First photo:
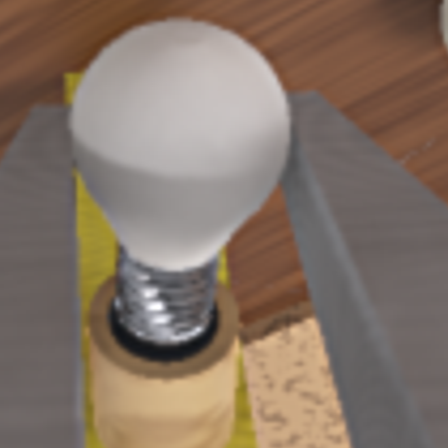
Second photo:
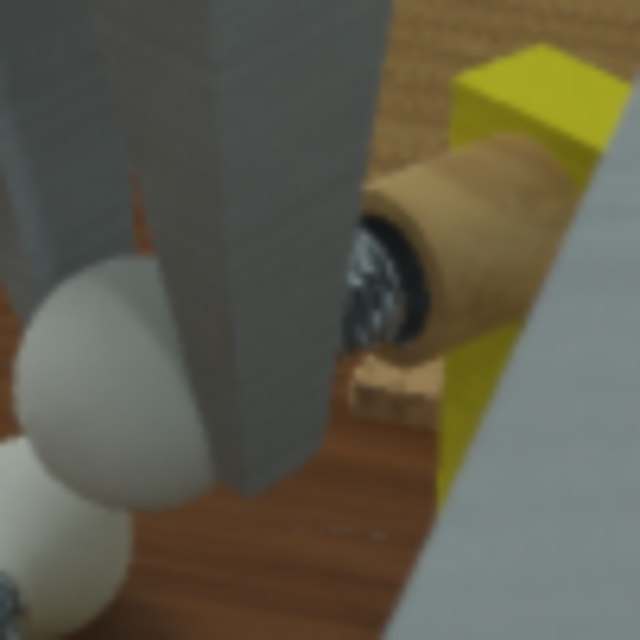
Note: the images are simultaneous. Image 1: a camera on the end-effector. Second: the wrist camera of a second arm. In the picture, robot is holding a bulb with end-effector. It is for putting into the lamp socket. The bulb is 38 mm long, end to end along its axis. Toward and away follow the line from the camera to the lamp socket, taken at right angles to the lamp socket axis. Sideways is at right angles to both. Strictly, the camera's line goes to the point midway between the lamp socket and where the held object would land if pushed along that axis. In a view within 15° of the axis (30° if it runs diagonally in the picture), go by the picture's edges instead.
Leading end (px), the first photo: x=163, y=307
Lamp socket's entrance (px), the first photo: x=163, y=316
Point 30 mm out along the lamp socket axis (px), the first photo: x=163, y=127
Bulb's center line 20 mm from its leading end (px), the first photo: x=174, y=175
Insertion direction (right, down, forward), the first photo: [0.05, 0.78, 0.62]
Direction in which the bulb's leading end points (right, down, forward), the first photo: [-0.02, 0.83, 0.56]
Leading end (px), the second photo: x=368, y=283
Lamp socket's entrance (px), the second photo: x=383, y=279
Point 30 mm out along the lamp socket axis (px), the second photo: x=137, y=381
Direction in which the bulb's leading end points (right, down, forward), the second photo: [0.75, -0.25, 0.61]
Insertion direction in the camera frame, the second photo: [0.70, -0.20, 0.69]
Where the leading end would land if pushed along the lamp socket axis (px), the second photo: x=383, y=276
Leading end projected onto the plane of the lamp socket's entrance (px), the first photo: x=163, y=318

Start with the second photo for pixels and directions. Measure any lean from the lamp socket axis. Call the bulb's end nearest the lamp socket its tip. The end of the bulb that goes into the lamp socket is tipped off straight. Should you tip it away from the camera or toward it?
away

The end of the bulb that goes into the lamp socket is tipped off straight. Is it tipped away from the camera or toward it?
toward

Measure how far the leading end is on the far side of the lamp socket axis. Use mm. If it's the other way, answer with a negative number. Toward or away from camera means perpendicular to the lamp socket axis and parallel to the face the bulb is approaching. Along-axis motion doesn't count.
0

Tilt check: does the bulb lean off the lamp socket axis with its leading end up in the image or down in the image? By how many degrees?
Up, 1 deg
